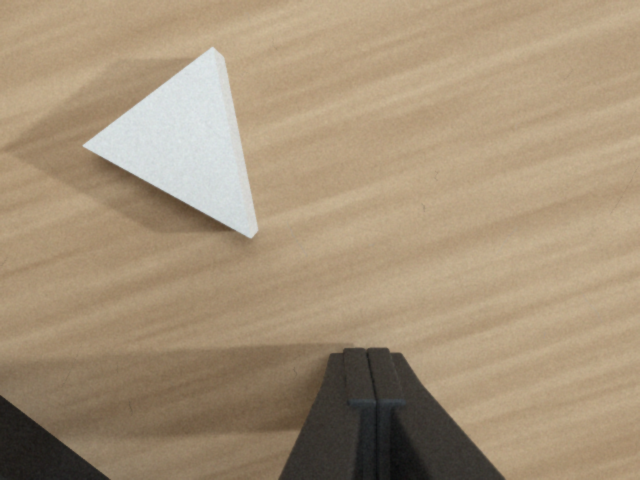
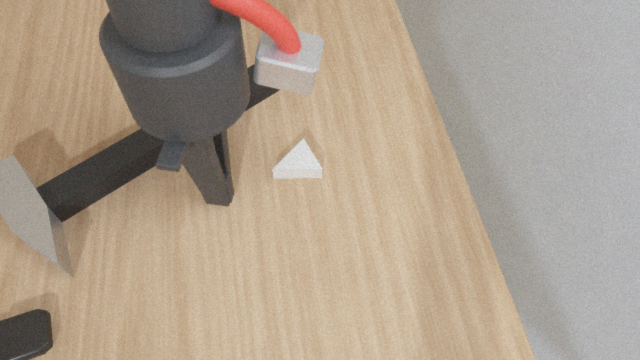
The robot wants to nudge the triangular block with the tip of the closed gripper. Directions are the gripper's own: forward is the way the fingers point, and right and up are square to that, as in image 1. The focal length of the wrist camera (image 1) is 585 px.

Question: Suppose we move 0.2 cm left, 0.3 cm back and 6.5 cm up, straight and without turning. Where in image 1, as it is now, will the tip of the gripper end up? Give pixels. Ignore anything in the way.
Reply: [358, 139]

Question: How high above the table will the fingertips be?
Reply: 0.8 cm

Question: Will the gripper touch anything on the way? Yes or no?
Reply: No
